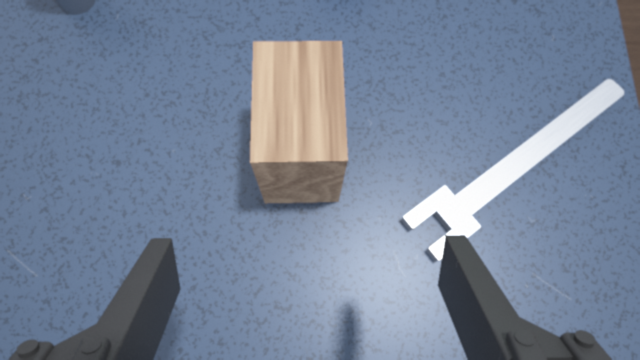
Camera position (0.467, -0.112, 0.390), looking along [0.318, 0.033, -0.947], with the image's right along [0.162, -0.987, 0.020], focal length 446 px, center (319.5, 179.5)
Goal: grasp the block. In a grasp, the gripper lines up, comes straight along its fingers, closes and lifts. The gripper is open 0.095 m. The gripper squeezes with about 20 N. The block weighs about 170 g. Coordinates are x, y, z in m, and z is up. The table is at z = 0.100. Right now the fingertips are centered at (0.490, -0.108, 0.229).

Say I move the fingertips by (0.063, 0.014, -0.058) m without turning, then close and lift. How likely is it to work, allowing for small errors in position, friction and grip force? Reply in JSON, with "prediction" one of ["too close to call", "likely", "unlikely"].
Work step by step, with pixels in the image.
Open fingertips: (213, 156) and (394, 155)
Their height above the table: 0.071 m
Way in: clear.
The fingers overlap it by 0.008 m from their tips.
Width at the pads: 0.049 m
Once gripped, the pads press on it head-on.
Weight: about 170 g
Center of mass: (300, 129)
The pads can hold that.
Answer: {"prediction": "likely"}

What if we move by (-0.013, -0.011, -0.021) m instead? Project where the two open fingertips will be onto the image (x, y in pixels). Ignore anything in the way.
(210, 309) and (451, 306)

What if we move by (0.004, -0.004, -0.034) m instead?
(209, 267) and (428, 265)
